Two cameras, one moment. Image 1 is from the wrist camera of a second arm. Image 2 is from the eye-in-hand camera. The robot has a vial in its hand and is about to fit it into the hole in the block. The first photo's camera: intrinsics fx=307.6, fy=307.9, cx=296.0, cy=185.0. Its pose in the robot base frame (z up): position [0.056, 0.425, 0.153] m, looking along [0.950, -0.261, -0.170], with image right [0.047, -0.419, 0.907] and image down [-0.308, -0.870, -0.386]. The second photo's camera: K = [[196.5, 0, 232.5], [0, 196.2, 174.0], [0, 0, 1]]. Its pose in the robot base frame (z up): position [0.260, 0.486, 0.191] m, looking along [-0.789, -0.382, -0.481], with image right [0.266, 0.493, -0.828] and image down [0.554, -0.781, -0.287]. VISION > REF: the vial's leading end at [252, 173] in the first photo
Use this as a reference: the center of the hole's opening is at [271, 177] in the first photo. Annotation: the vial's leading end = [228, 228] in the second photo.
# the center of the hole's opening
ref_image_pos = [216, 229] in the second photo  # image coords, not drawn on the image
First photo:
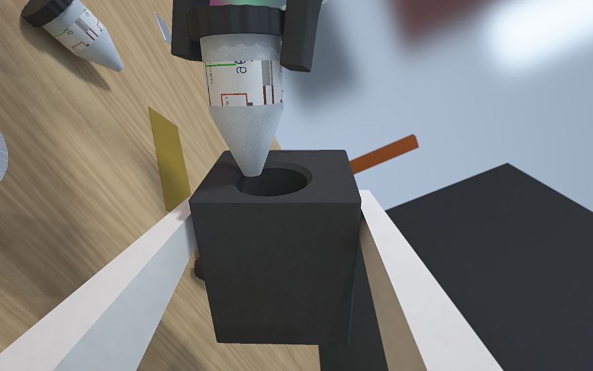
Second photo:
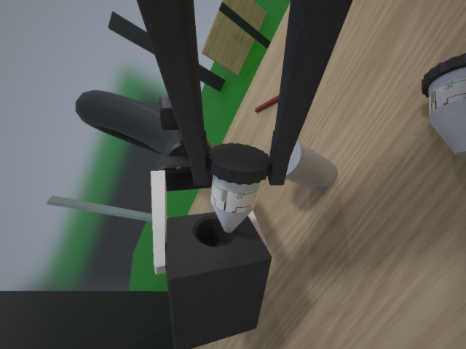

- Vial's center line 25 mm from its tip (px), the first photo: [247, 109]
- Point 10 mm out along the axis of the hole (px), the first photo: [270, 153]
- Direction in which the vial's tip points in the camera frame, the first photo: [0.03, 0.94, 0.33]
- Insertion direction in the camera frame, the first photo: [0.02, 0.90, 0.44]
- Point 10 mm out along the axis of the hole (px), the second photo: [217, 217]
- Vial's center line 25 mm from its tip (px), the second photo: [232, 200]
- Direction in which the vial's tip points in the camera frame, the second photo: [-0.12, 0.85, 0.52]
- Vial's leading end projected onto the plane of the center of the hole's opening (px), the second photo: [228, 229]
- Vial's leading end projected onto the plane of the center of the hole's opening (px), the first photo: [252, 175]

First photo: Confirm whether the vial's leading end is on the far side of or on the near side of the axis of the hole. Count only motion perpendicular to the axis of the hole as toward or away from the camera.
Far side

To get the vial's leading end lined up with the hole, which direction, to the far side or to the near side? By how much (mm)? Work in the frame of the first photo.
3 mm to the near side

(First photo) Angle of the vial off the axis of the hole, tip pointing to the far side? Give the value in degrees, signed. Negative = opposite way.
-7

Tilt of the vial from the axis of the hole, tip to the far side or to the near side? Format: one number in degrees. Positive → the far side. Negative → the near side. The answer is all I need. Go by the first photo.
-7

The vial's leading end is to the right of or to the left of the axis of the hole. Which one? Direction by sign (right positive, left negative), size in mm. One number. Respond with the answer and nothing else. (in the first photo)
-8
